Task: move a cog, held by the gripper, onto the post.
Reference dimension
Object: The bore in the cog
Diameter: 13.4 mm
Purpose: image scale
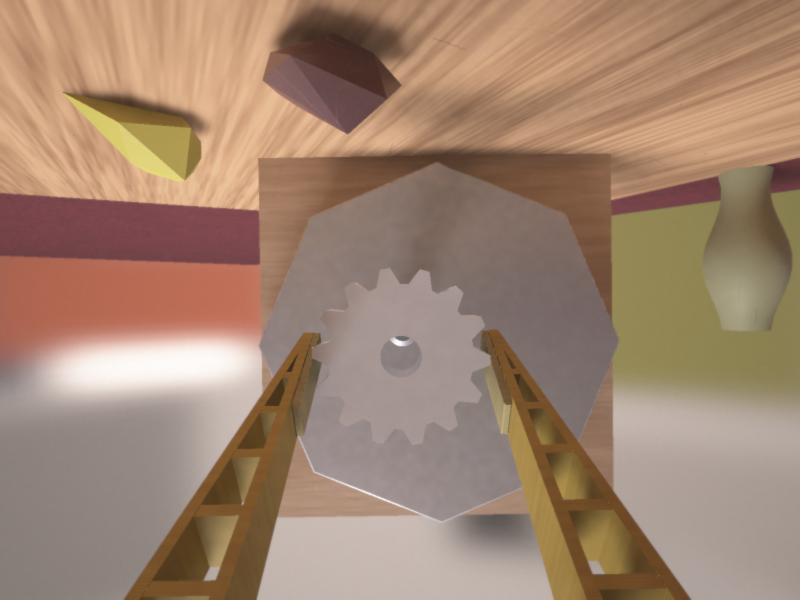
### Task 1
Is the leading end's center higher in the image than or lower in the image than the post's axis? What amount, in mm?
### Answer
Lower, 6.4 mm

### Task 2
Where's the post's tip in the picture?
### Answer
[402, 331]

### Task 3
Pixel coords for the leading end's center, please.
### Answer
[401, 351]

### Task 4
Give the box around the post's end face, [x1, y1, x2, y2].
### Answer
[392, 320, 412, 341]

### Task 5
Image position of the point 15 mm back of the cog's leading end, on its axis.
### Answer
[401, 356]

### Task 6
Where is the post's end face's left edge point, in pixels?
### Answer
[392, 331]

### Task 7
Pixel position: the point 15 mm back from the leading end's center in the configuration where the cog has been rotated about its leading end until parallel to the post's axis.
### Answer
[401, 356]
